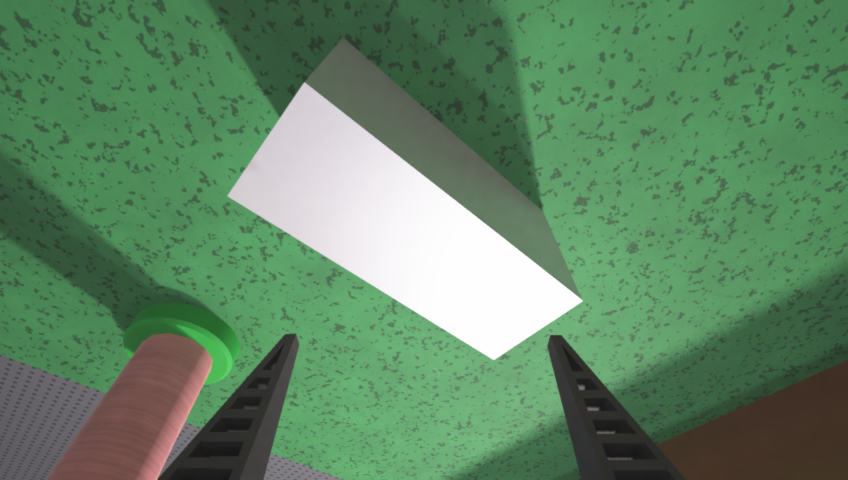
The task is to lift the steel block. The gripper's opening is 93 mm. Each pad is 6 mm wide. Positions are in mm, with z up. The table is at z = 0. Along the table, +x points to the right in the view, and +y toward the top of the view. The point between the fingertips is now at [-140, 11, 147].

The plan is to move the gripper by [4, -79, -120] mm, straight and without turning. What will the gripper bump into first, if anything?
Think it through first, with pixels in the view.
Path of the gripper's tip: [423, 340] to [429, 283]
Height above the table: 147 mm to 27 mm
After 69 mm, a finger hits the steel block at [521, 299].
Answer: The steel block

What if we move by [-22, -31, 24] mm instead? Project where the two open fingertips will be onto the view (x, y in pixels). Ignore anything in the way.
[237, 446] and [490, 447]

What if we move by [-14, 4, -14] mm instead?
[269, 304] and [505, 305]

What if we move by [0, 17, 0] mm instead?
[289, 307] and [557, 308]

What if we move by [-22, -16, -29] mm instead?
[271, 313] and [477, 314]
